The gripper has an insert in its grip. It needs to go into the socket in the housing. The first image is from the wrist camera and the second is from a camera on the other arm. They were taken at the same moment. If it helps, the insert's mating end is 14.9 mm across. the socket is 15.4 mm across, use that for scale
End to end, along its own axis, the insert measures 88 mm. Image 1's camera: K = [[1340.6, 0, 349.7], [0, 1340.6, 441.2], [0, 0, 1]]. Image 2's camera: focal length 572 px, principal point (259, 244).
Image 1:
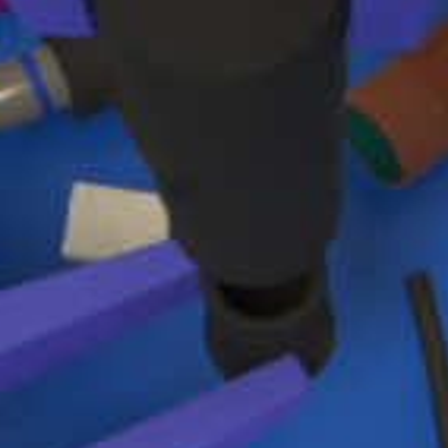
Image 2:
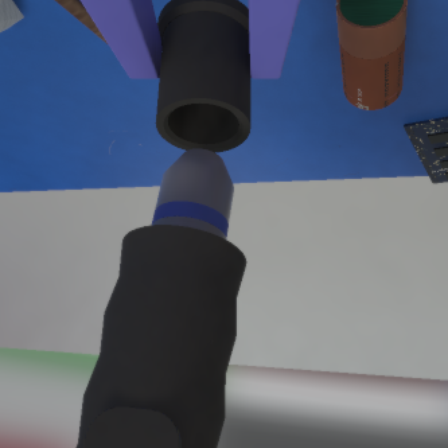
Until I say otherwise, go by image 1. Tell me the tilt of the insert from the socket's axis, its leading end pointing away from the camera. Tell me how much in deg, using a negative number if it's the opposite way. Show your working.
If it were straight, the insert would be seen about 24° from end-on
It's seen about 17° from end-on
Its tail end leans 24 - 17 = 7° nearer to the camera, so its leading end points further from the camera
Answer: 7
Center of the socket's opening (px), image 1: (263, 271)
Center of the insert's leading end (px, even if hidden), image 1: (261, 248)
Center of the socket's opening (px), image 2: (203, 127)
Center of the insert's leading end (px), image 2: (202, 161)
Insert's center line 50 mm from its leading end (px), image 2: (156, 401)
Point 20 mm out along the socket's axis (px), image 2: (199, 210)
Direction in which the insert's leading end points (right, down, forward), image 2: [0.11, -0.89, 0.45]
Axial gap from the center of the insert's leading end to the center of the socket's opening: 8.4 mm
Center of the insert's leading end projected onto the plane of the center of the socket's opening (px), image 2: (204, 128)
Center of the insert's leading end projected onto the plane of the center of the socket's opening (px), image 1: (263, 270)
